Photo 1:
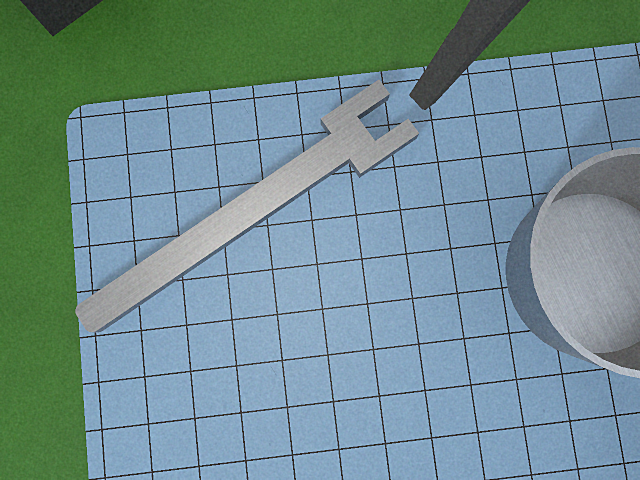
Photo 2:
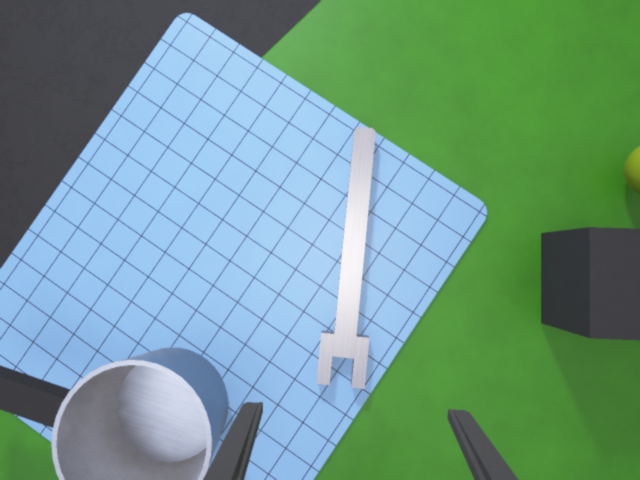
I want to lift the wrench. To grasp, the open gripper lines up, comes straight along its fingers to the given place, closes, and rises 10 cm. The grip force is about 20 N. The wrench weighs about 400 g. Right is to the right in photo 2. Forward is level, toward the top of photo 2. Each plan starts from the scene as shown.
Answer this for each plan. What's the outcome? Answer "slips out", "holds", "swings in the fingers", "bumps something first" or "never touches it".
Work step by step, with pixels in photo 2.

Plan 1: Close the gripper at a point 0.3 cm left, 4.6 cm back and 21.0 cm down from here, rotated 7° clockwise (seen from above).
Open fingertips: (301, 361) and (373, 372)
Their height above the table: -2.3 cm
Way in: a finger hits the table at (297, 378).
Answer: bumps something first

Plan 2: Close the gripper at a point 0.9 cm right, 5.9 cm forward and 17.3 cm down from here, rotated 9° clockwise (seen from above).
Open fingertips: (312, 247) and (392, 261)
Their height above the table: 1.5 cm
Way in: clear.
Between the pads: nothing. They close 0.3 cm short of it.
Answer: never touches it

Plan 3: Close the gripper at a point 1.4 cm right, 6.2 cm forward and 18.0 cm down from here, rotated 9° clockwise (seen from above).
Open fingertips: (318, 244) and (396, 257)
Their height above the table: 0.8 cm
Way in: clear.
The fingers overlap it by 0.4 cm from their tips.
Width at the pads: 1.8 cm
Once gripped, the pads press on it head-on.
Weight: about 400 g
Center of mass: (351, 266)
The pads can hold that.
Answer: holds

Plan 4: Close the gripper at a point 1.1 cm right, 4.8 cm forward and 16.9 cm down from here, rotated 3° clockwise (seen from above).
Open fingertips: (313, 264) and (395, 271)
Their height above the table: 1.9 cm
Way in: clear.
Between the pads: nothing. They close 0.8 cm short of it.
Answer: never touches it
